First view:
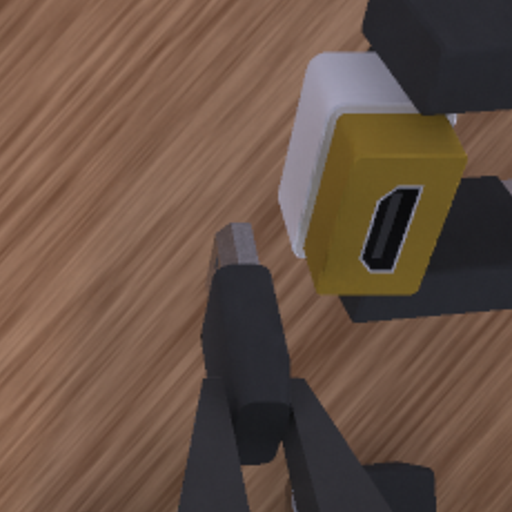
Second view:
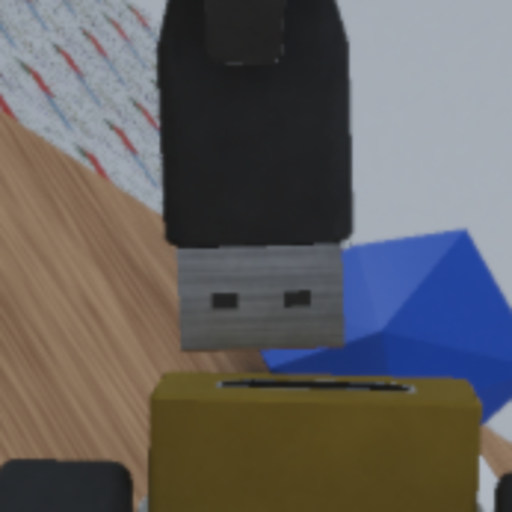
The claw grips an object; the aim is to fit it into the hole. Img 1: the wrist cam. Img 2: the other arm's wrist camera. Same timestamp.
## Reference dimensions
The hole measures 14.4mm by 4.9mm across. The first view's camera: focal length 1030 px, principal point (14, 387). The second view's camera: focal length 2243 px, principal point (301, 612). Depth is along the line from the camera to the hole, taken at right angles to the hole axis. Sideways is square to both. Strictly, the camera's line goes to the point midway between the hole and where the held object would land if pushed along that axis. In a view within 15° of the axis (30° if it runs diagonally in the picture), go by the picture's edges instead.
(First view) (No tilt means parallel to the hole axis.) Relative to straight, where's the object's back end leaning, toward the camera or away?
It's leaning away from the camera.
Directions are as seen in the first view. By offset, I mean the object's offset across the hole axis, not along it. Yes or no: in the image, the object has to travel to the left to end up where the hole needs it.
No
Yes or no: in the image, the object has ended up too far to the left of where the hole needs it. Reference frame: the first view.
Yes
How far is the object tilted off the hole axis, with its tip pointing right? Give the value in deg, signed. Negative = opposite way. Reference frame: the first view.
+1
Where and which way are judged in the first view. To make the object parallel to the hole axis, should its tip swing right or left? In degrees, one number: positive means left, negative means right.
+1
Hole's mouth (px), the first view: (388, 230)
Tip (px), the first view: (225, 258)
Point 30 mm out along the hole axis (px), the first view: (450, 389)
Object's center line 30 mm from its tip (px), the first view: (256, 426)
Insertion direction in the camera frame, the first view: [0.00, -0.73, 0.68]
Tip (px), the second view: (263, 347)
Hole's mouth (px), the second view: (316, 385)
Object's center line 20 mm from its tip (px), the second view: (255, 110)
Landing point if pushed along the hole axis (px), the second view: (263, 353)
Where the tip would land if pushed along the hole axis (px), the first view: (225, 256)
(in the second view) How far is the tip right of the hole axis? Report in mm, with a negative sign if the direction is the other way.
-4.3
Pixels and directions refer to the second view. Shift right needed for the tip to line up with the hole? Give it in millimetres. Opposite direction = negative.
+4.3
